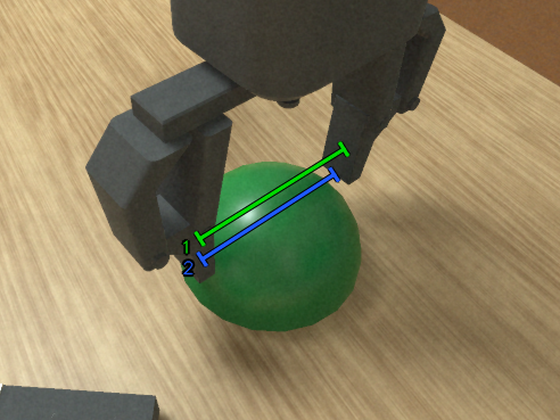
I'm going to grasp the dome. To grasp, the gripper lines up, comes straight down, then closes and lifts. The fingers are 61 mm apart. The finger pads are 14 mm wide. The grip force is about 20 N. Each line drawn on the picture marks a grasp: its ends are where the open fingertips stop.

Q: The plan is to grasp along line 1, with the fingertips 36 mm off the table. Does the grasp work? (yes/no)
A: no
